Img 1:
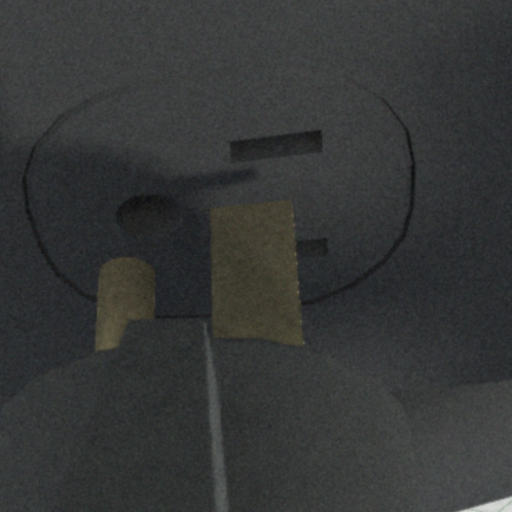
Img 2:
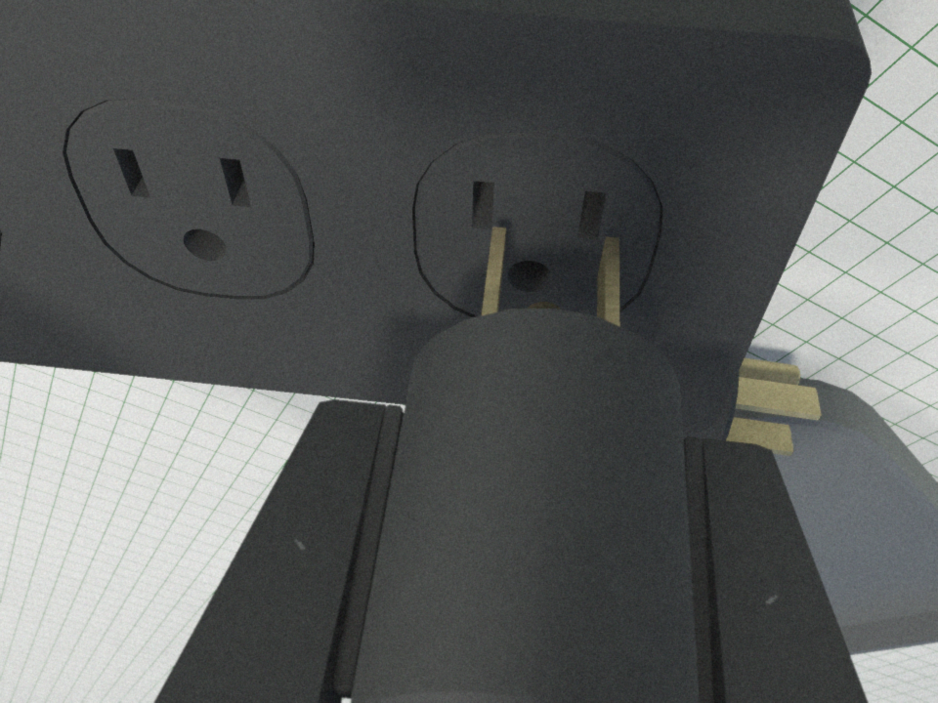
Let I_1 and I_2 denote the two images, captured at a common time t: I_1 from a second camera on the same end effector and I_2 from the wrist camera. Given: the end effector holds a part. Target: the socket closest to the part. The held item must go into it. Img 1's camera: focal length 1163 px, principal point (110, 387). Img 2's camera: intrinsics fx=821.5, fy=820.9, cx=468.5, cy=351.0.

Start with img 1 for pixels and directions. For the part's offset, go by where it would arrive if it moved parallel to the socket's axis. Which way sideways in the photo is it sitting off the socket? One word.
left
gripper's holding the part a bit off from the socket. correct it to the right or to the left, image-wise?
to the right
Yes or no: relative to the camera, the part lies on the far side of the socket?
Yes
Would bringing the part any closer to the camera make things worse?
No
